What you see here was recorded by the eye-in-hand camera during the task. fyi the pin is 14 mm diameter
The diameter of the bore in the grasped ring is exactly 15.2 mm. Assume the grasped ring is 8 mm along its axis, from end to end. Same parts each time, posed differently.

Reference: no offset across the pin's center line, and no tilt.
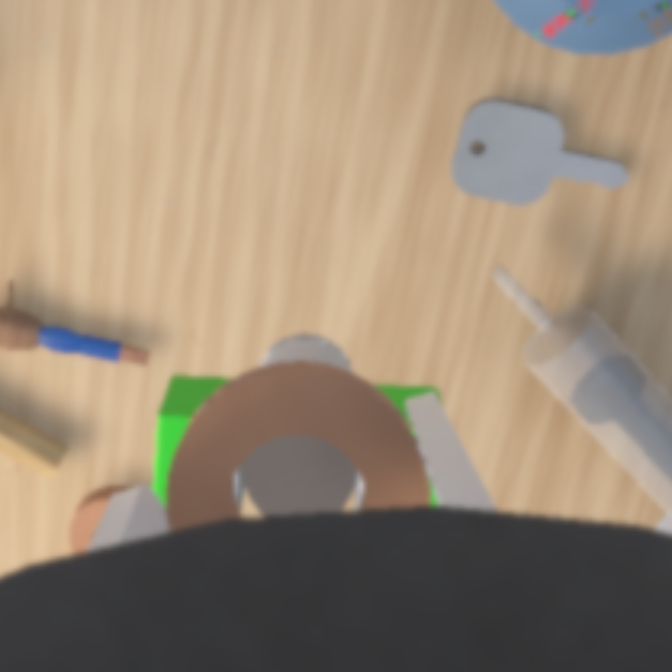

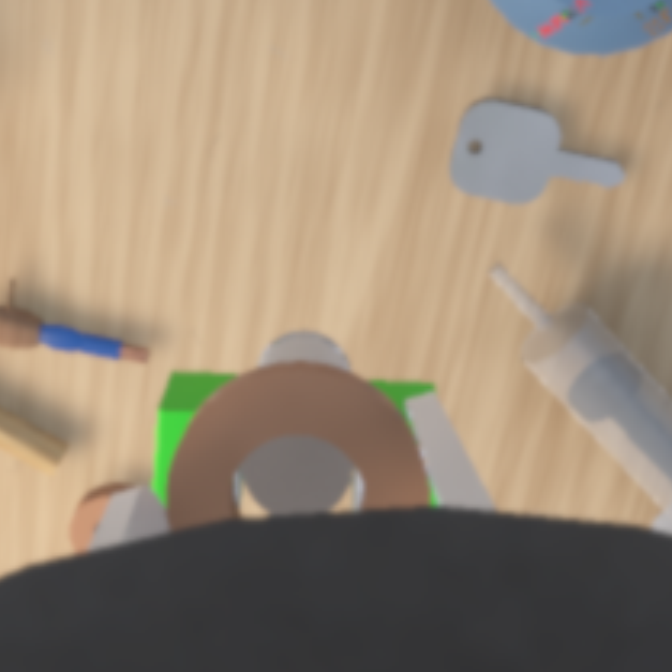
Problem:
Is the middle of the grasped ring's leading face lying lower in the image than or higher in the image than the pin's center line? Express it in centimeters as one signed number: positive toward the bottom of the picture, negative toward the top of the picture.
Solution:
+0.02
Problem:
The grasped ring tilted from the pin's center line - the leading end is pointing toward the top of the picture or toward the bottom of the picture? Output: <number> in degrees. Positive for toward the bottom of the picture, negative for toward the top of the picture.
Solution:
0
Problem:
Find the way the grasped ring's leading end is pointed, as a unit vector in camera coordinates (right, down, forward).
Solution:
[0.04, -0.11, 0.99]

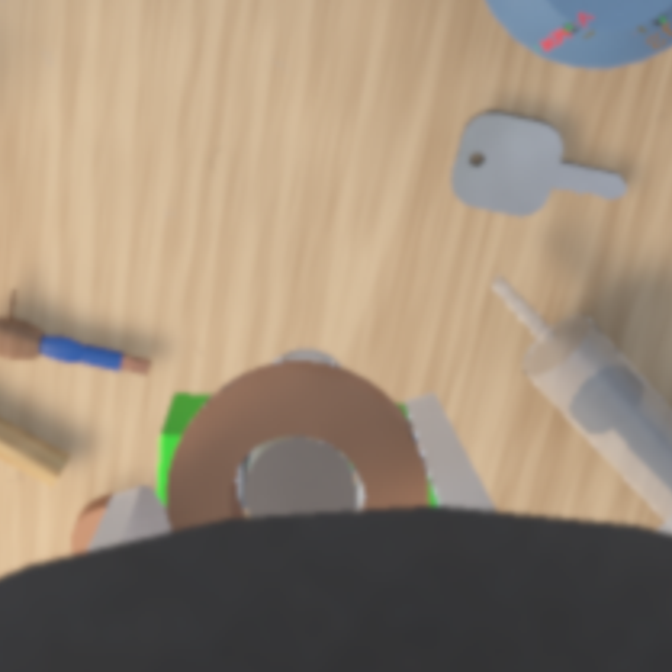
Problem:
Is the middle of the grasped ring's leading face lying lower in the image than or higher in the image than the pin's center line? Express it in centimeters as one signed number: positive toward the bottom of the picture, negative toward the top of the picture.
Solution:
-0.30
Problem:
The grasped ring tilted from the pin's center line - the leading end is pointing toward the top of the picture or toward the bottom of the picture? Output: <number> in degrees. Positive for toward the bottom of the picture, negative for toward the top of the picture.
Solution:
-1
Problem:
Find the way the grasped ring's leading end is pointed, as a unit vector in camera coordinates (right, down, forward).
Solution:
[0.09, -0.13, 0.99]

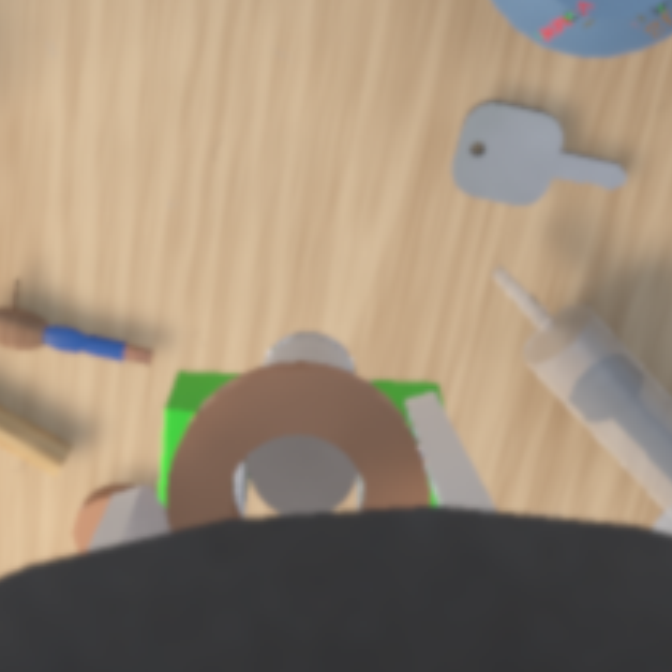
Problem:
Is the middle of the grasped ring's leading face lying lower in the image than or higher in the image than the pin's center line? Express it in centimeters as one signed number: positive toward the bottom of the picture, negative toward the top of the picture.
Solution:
+0.01
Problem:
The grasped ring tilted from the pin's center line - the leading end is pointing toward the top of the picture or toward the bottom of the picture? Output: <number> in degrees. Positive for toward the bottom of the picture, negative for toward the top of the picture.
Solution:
0
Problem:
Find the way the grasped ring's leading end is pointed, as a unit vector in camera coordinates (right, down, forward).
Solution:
[0.04, -0.11, 0.99]

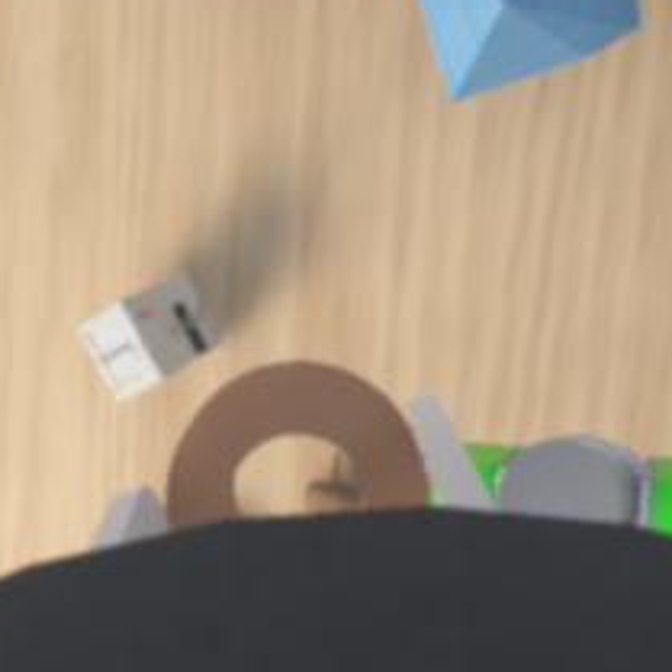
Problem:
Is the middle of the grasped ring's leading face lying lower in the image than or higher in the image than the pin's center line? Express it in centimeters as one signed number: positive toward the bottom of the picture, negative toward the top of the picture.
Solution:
-0.17
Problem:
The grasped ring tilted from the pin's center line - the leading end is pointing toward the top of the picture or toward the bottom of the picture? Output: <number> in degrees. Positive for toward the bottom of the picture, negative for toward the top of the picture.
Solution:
-14
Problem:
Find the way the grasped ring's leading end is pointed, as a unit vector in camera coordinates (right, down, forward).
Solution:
[0.04, -0.11, 0.99]

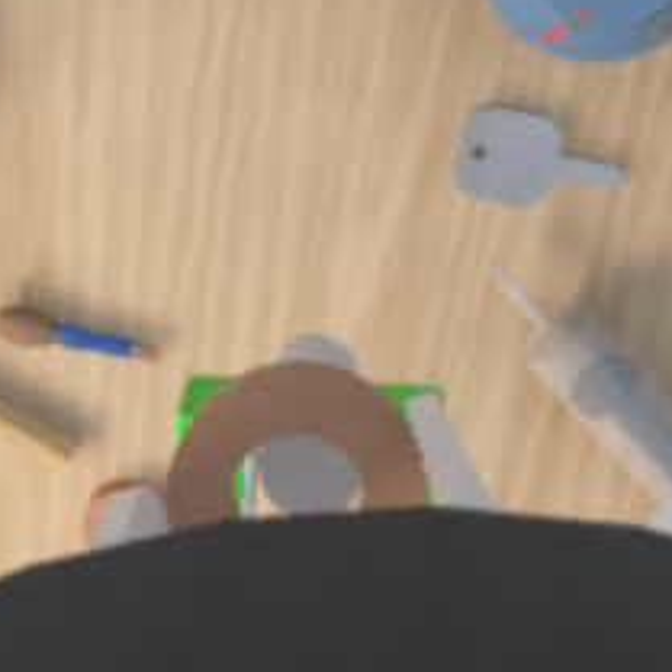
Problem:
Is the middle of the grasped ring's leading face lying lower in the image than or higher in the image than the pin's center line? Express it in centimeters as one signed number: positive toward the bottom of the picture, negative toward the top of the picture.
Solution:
-0.21
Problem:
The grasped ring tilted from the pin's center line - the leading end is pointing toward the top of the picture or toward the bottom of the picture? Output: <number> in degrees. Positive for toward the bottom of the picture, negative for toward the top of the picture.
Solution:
0
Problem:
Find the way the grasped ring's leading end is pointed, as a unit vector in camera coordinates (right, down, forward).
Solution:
[0.04, -0.13, 0.99]

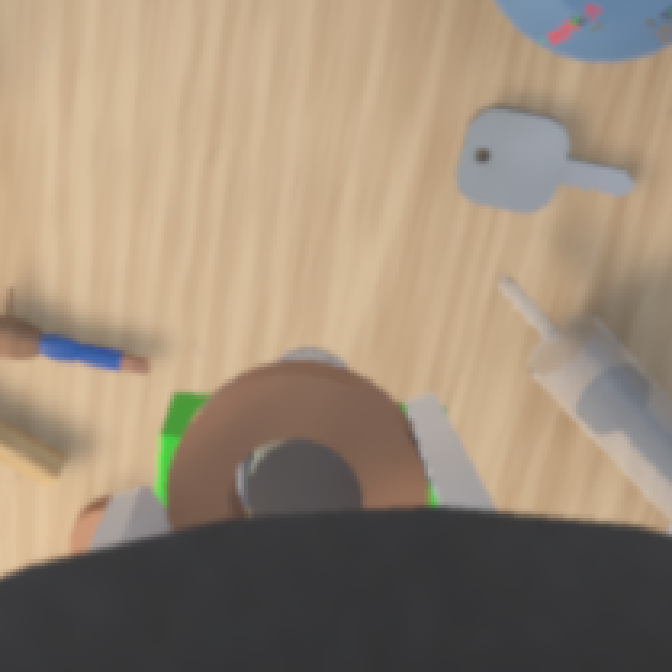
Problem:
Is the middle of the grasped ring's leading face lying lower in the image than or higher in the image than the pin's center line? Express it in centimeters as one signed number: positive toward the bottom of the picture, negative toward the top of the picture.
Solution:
-0.23
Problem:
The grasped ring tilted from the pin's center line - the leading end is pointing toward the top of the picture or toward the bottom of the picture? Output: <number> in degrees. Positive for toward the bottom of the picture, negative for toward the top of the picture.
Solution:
-5
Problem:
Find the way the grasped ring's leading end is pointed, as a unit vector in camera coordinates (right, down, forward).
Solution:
[0.11, -0.19, 0.97]

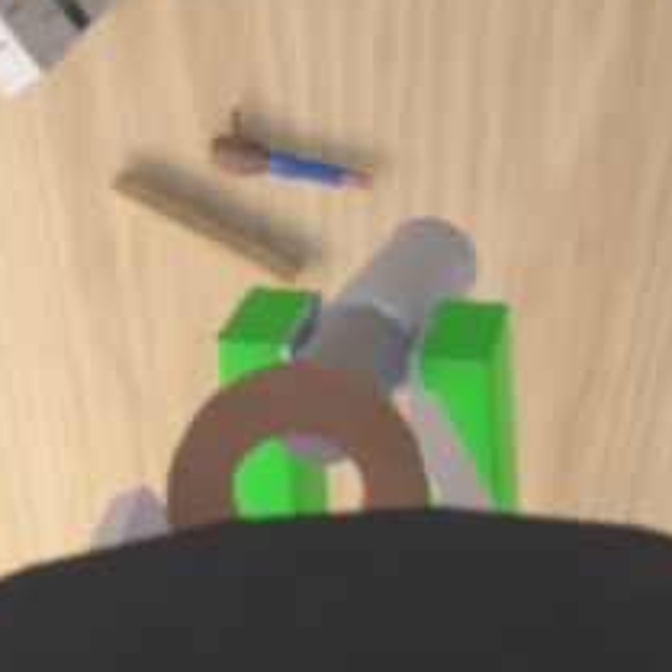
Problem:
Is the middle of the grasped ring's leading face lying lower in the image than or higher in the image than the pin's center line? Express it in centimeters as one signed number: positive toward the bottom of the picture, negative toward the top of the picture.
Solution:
+0.30
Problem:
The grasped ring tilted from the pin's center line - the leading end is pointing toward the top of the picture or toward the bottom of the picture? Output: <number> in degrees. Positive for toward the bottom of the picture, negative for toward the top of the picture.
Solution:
+13
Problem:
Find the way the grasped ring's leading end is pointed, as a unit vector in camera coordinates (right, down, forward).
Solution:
[0.04, -0.11, 0.99]
